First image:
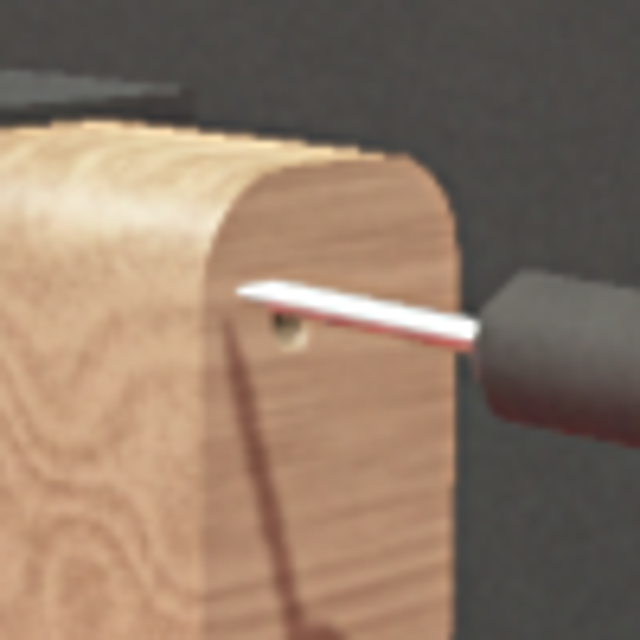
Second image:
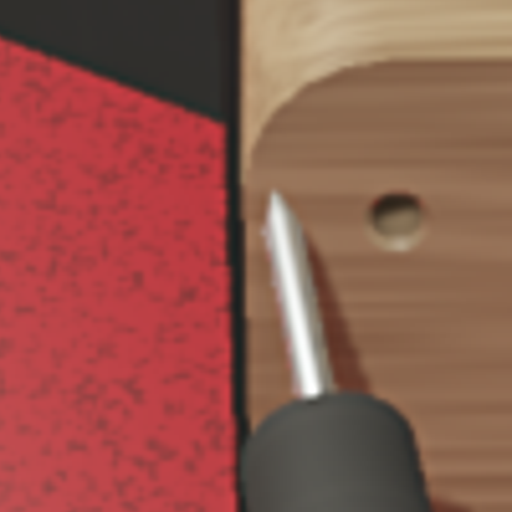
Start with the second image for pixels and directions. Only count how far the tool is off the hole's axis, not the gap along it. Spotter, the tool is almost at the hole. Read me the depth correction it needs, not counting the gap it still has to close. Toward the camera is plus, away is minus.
-3.8 mm

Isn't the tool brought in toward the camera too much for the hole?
Yes

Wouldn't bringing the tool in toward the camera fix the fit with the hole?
No

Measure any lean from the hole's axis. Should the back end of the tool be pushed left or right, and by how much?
Left, 6.4°

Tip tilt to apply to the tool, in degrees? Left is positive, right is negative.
-6.4°

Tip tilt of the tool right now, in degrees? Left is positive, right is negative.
+6.4°

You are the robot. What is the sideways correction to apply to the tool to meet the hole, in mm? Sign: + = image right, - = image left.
+7.6 mm

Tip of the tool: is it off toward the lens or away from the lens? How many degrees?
Toward the lens, 3.8°
